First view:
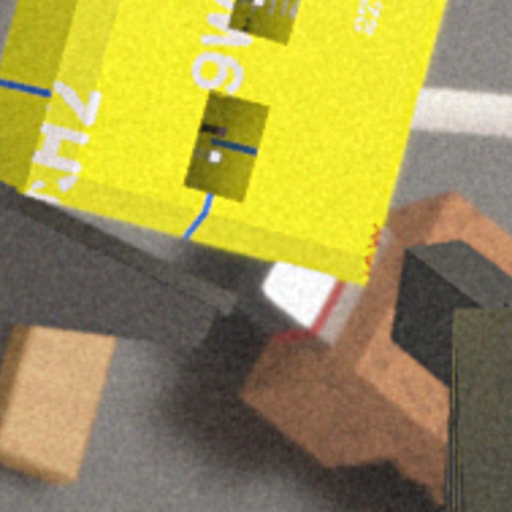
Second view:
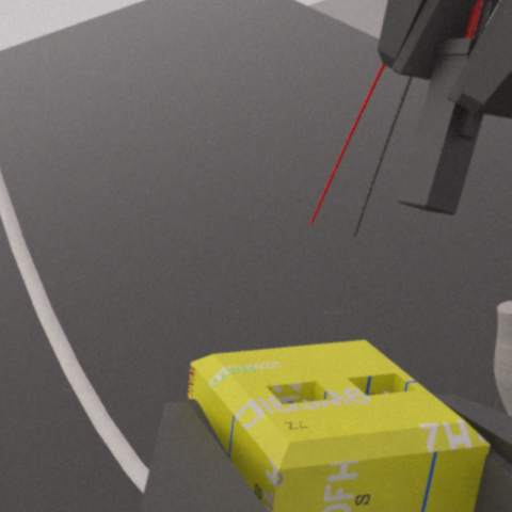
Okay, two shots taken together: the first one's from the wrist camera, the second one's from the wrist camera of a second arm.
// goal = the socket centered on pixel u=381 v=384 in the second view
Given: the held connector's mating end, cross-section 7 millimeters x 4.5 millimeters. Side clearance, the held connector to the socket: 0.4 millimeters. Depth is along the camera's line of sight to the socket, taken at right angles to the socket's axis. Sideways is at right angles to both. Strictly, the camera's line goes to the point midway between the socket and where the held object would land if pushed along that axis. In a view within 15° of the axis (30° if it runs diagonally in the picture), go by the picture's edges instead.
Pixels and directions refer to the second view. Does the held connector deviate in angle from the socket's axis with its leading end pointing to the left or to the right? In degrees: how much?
5° left

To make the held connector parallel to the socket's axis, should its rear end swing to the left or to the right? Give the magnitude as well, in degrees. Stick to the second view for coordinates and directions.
5° left

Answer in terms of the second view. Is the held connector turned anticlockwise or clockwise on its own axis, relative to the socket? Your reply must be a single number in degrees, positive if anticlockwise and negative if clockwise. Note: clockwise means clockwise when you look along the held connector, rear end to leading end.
19

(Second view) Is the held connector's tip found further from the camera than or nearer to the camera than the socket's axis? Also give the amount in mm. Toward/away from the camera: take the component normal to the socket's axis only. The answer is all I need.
8 mm further

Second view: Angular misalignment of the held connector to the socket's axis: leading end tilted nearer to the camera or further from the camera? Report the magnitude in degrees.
20° nearer

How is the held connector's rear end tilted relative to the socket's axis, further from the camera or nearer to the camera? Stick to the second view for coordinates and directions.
Further

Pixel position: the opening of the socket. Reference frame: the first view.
(226, 146)

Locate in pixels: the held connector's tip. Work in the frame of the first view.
(422, 287)

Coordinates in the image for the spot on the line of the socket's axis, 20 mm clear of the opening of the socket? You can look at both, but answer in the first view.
(347, 175)

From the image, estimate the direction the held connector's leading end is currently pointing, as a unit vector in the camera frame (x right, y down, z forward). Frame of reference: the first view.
[-0.37, -0.38, 0.85]

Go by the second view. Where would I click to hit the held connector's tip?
(425, 209)

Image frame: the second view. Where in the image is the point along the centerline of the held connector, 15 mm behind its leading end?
(456, 101)

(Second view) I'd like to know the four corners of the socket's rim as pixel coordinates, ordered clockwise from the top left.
(346, 378), (395, 373), (417, 390), (366, 395)

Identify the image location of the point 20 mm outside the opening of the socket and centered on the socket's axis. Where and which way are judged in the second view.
(405, 251)

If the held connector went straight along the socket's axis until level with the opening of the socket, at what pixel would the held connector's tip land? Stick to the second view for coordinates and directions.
(396, 362)

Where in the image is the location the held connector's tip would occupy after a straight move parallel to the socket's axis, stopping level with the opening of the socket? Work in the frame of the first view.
(271, 238)
